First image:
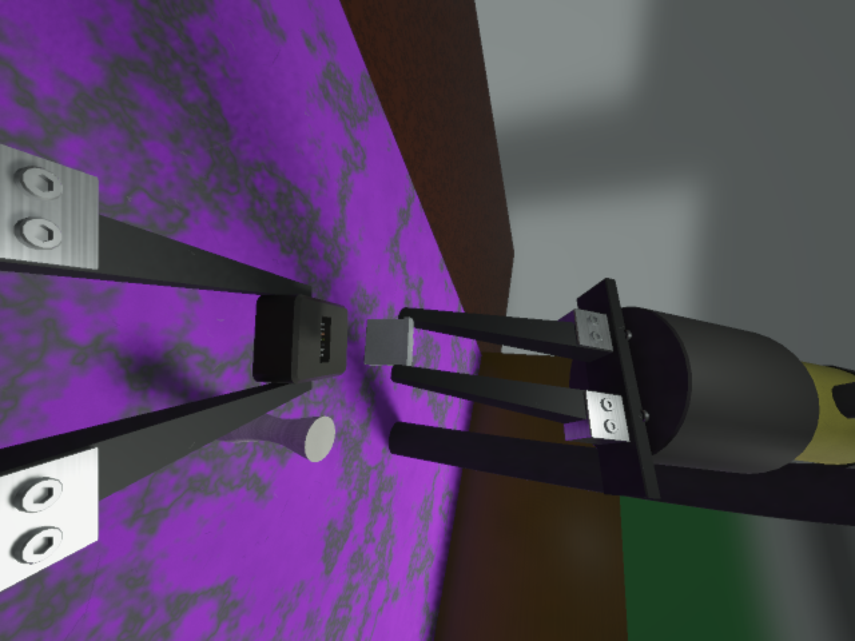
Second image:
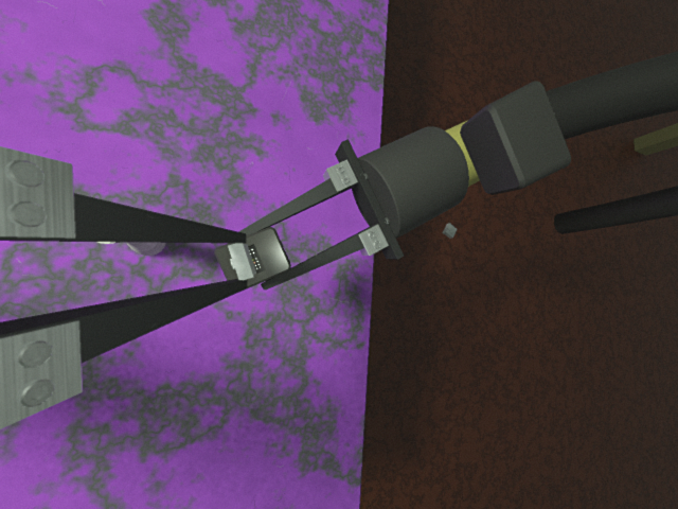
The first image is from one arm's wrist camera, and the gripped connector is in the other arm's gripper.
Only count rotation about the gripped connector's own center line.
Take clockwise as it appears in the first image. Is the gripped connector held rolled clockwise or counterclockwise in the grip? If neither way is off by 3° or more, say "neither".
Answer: counterclockwise
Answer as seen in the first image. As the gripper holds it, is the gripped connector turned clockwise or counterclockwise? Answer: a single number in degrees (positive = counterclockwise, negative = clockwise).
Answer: 16
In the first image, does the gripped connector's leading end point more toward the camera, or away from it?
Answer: away
